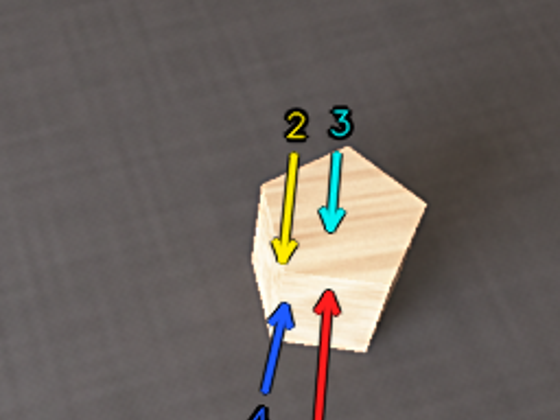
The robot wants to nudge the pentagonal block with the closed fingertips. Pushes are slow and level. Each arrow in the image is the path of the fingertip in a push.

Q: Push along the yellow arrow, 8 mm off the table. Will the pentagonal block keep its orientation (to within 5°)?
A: No
